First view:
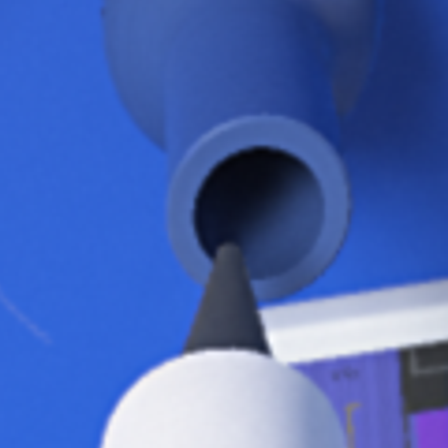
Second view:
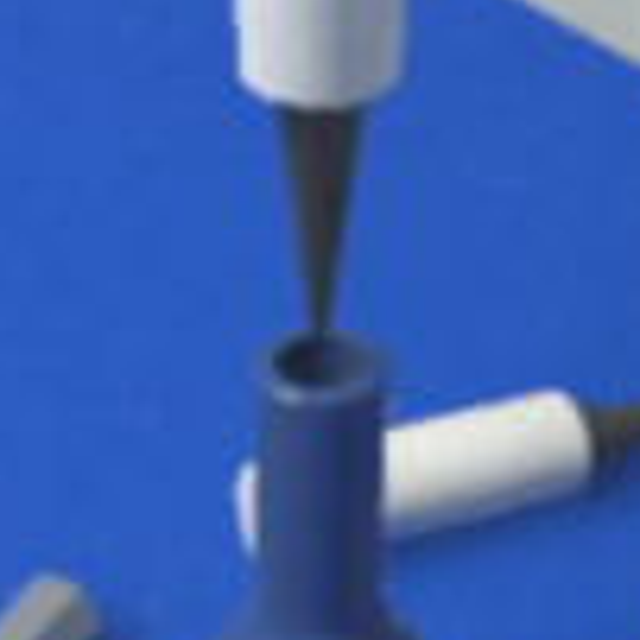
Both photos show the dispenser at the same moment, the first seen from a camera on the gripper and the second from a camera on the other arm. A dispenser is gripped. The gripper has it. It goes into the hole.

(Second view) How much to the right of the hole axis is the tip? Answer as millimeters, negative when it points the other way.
0

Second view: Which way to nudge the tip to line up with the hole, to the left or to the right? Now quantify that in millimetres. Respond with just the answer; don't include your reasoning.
0 mm

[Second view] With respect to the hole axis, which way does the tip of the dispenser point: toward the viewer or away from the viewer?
away

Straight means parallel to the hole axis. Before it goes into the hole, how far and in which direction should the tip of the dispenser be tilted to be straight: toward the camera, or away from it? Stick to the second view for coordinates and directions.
2° toward the camera

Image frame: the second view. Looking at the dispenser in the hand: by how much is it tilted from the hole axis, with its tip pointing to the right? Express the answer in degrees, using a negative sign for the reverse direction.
1

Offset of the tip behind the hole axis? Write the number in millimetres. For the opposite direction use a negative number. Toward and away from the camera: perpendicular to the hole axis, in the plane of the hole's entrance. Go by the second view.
-3

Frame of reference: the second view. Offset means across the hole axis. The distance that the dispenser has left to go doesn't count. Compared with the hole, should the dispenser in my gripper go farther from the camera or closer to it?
It should go farther from the camera.
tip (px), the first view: [229, 256]
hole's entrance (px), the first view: [258, 214]
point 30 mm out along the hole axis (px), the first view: [272, 364]
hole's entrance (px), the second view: [321, 361]
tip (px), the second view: [318, 330]
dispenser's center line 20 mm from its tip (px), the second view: [319, 192]
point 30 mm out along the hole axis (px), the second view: [325, 152]
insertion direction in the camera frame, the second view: [-0.04, 0.91, 0.41]
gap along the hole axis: 7 mm
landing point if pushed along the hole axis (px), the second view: [317, 374]
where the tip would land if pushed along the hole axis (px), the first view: [227, 227]
